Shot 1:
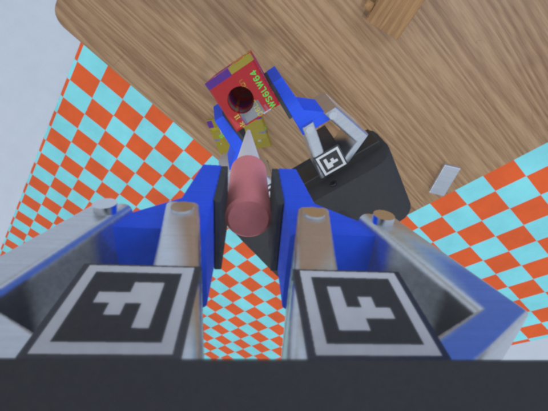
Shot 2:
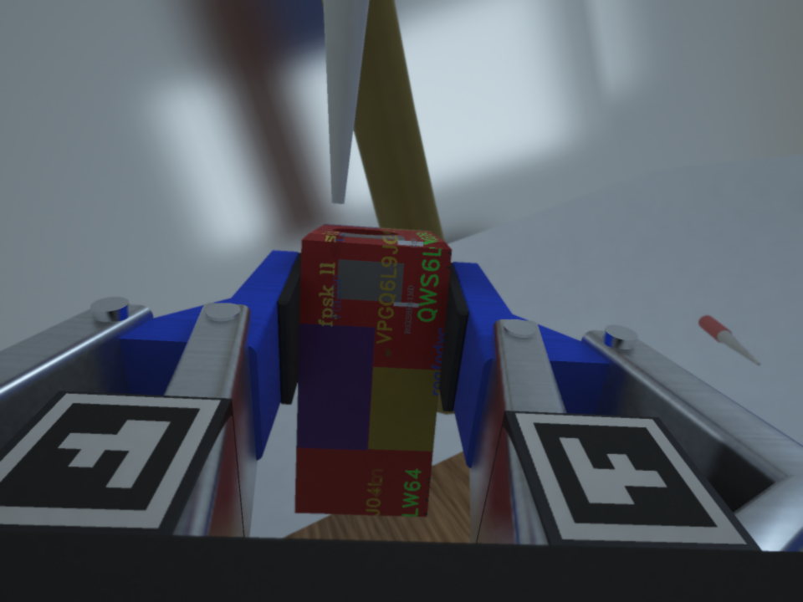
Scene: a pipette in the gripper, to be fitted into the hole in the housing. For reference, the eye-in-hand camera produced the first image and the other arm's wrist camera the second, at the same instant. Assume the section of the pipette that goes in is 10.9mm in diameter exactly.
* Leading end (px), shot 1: [248, 131]
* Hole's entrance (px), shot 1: [240, 100]
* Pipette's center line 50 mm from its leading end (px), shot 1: [248, 166]
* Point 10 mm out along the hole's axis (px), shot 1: [240, 103]
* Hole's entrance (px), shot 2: [365, 231]
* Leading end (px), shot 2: [338, 203]
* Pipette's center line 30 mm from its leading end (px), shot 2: [345, 12]
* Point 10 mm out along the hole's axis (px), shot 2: [368, 182]
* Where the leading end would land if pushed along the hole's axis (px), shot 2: [336, 236]
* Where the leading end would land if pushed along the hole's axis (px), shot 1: [248, 129]

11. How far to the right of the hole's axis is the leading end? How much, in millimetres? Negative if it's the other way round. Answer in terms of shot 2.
-5.5

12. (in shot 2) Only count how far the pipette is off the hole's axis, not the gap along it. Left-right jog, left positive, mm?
-5.5 mm

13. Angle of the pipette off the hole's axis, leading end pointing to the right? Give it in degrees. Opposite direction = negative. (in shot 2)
0

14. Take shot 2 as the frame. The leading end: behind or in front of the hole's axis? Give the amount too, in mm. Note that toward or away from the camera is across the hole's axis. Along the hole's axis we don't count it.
In front, 14.3 mm

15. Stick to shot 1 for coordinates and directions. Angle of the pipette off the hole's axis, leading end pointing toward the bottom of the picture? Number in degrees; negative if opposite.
-1
